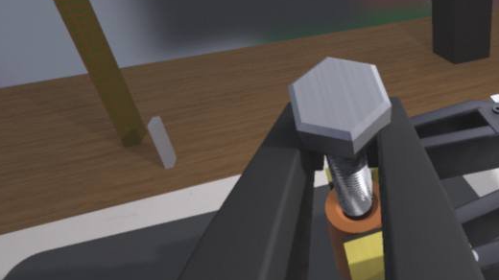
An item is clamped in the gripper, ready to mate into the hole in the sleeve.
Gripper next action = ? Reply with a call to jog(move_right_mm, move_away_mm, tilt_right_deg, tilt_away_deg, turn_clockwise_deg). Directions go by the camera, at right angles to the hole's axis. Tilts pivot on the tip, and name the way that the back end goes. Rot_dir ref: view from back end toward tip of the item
jog(0.4, 5.1, 1, 17, 0)
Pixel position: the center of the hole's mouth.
(357, 203)
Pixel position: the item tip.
(355, 199)
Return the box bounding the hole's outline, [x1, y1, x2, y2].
[340, 190, 373, 217]
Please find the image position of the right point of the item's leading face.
(371, 197)
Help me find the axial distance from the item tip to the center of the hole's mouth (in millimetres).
10
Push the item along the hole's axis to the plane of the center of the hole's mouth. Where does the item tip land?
(357, 215)
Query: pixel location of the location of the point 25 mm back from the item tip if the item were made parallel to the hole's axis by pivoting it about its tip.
(351, 151)
